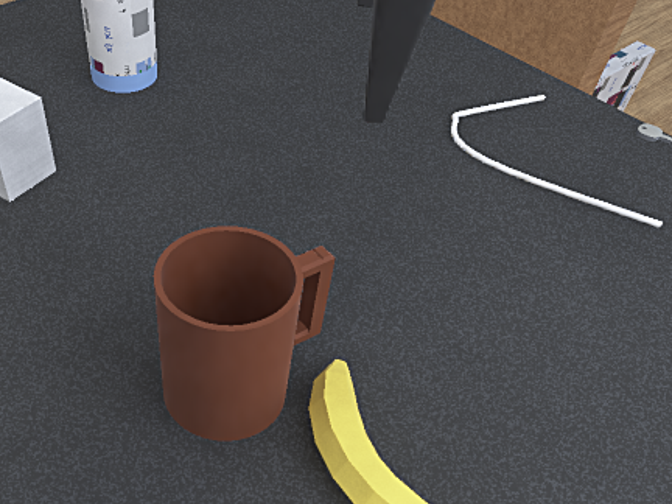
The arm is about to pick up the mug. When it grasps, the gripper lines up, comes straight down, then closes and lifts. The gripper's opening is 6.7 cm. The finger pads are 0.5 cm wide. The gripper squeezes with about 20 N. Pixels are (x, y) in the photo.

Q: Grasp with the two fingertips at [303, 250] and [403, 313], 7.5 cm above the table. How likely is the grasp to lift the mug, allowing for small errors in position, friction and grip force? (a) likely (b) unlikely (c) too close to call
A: c
